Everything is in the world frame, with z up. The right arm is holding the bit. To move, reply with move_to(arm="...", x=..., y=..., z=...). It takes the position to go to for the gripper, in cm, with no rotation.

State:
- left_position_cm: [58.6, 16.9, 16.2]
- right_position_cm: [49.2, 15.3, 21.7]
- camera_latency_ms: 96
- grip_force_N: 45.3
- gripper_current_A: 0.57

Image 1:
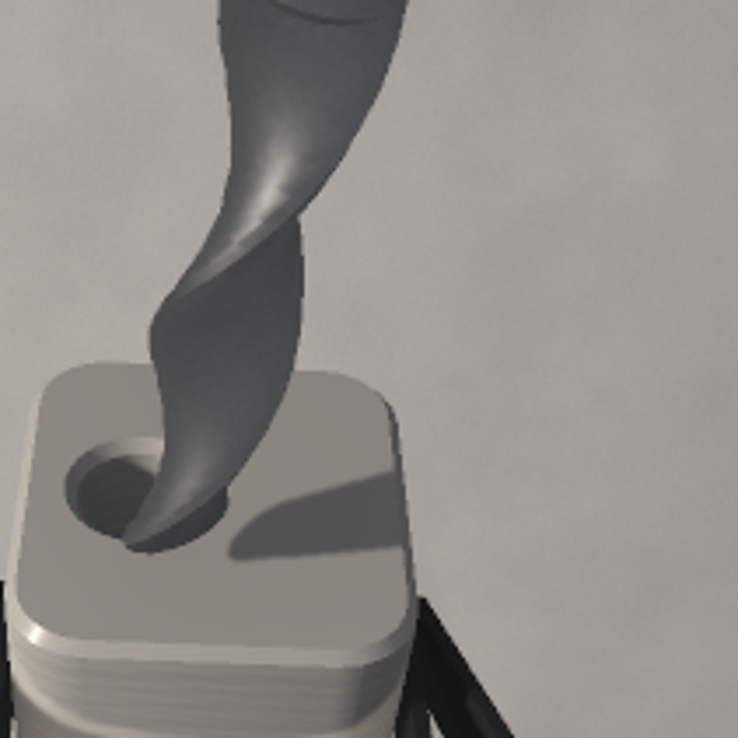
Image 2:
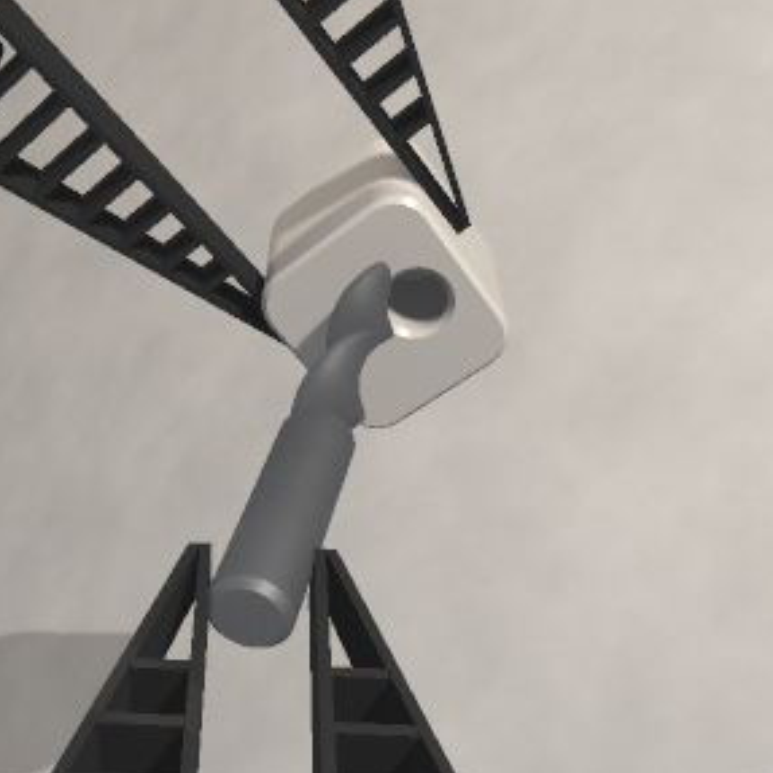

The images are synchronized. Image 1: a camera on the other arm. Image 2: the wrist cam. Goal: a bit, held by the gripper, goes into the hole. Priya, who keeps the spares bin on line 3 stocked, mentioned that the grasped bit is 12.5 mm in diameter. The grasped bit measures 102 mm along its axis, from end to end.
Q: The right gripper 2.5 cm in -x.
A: move_to(arm="right", x=46.7, y=15.3, z=21.7)
